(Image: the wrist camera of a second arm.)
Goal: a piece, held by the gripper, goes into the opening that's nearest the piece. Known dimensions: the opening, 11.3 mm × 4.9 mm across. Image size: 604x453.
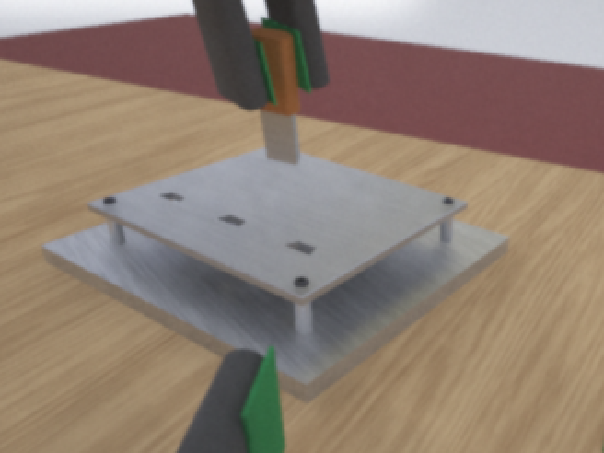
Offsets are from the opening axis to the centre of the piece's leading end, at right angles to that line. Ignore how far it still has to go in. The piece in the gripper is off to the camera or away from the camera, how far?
Away from the camera, 2.8 mm.

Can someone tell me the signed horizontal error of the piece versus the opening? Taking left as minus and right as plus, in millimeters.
-3.1 mm

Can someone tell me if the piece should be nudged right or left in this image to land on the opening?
It should be nudged right.

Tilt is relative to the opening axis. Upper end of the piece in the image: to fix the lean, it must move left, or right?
right

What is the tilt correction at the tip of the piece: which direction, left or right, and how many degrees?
Left, 2.8°

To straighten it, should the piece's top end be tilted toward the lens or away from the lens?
Away from the lens, 8.9 degrees.

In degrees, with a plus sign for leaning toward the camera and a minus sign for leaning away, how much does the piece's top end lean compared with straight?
+8.9°

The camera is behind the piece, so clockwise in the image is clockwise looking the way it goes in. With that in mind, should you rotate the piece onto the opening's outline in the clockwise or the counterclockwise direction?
Rotate it in the clockwise direction.

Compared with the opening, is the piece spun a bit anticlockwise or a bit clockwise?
anticlockwise
